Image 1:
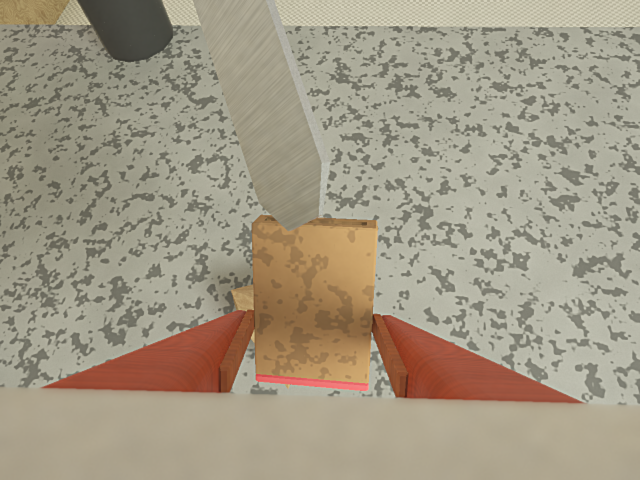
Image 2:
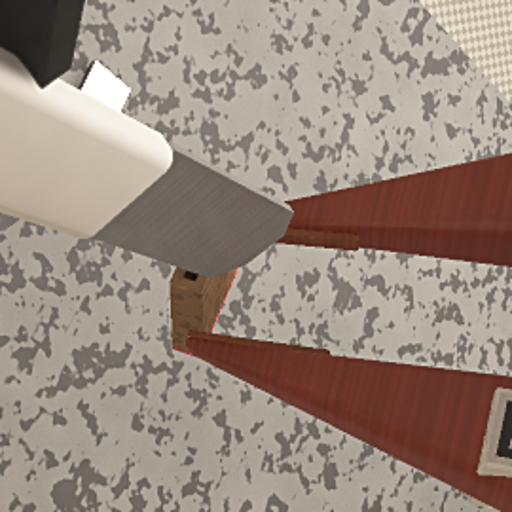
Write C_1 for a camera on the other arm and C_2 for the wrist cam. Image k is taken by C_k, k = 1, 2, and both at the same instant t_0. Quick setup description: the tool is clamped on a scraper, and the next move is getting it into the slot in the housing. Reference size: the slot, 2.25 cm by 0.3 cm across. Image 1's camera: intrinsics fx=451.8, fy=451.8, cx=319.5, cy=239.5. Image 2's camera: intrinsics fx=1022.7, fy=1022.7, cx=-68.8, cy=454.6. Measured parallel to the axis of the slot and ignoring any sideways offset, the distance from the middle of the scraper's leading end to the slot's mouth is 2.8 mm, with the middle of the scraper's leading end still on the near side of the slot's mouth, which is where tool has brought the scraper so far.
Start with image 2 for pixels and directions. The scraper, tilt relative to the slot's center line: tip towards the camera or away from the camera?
Away

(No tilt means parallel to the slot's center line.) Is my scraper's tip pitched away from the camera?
Yes.

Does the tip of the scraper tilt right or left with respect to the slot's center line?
Right

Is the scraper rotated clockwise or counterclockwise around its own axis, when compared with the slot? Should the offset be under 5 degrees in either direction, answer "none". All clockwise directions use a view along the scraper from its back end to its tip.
Clockwise

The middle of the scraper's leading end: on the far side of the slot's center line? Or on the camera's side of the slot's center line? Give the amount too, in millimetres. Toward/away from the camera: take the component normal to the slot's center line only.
Camera's side, 4.2 mm

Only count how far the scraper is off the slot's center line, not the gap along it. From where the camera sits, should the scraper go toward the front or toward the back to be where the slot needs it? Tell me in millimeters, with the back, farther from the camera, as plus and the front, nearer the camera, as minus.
+4.2 mm
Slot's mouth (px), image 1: (315, 221)
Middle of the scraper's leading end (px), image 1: (304, 223)
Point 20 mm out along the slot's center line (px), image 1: (317, 128)
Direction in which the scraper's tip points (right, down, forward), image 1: [0.32, 0.94, -0.08]
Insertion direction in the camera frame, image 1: [-0.02, 0.95, 0.30]
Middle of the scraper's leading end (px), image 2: (263, 248)
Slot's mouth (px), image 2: (208, 236)
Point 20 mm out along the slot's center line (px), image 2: (209, 190)
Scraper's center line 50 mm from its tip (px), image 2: (154, 202)
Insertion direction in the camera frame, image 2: [0.24, 0.27, 0.93]
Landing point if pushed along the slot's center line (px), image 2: (262, 254)
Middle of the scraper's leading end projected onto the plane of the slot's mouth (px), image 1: (304, 237)
